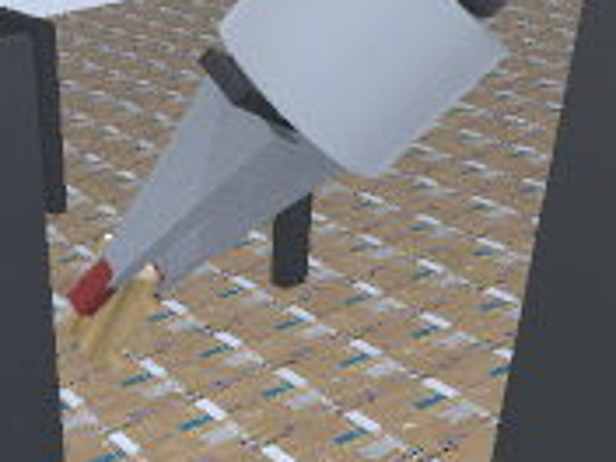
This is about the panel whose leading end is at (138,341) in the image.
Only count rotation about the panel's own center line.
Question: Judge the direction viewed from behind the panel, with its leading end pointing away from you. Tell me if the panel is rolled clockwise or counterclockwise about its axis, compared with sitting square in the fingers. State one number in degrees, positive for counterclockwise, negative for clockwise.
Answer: -16
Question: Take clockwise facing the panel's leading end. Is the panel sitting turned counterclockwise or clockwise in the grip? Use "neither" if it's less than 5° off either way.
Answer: Counterclockwise
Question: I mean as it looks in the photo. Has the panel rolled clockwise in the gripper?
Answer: No
